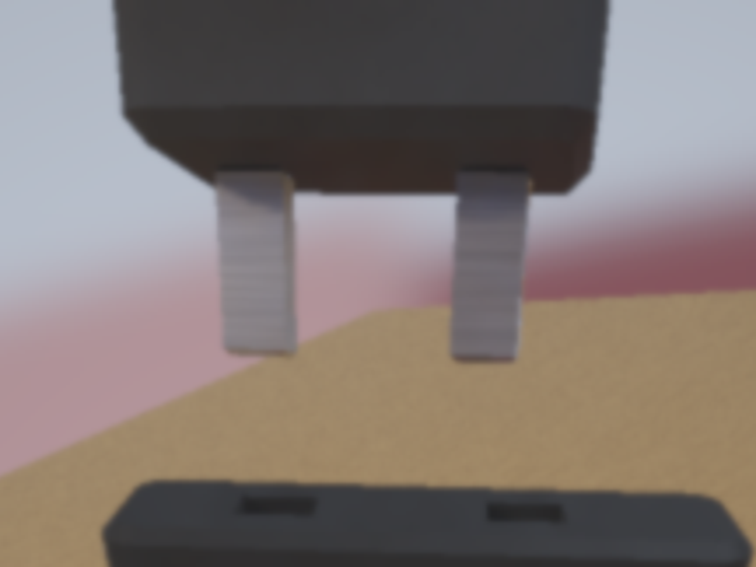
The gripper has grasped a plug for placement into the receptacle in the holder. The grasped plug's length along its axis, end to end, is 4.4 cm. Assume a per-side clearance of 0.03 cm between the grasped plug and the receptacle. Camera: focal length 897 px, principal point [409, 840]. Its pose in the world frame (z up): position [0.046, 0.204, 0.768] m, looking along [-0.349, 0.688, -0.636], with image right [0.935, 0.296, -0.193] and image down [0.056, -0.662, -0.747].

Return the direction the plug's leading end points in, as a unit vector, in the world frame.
[-0.13, -0.31, -0.94]
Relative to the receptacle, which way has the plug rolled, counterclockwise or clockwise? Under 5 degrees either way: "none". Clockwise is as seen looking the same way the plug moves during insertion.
Clockwise
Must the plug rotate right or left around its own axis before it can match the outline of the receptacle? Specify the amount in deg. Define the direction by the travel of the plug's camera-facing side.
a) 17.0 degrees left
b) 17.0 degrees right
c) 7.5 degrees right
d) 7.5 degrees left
c
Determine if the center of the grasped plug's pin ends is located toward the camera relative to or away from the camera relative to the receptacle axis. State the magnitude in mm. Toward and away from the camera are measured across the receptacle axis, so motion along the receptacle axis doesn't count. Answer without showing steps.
Away, 17.2 mm
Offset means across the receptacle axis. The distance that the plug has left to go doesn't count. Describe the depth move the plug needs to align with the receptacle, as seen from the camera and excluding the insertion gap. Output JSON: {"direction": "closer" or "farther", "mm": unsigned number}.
{"direction": "closer", "mm": 17.2}
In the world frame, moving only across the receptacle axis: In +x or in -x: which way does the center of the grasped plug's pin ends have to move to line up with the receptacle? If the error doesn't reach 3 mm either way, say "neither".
+x
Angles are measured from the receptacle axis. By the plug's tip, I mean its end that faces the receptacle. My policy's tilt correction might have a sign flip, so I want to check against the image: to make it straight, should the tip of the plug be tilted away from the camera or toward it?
The tip should be tilted away from the camera.
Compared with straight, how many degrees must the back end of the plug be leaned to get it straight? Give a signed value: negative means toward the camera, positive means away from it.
-13.4°
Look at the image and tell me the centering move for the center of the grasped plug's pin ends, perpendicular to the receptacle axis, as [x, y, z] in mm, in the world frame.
[8.2, -15.4, -0.3]
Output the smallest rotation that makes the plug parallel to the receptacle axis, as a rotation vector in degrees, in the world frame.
[13, 3, -3]
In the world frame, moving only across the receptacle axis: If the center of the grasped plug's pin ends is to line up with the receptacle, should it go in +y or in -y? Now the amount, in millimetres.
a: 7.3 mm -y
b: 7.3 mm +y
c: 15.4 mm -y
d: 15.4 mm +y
c
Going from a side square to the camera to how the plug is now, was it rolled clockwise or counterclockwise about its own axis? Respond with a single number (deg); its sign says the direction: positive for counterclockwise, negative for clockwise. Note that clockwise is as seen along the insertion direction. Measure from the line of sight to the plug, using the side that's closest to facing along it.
-10.9
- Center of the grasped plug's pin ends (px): [370, 359]
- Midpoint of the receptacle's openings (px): [401, 509]
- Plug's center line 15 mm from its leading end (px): [373, 170]
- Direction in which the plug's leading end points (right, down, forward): [-0.03, 0.90, 0.43]
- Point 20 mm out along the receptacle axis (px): [404, 237]
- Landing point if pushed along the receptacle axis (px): [371, 451]
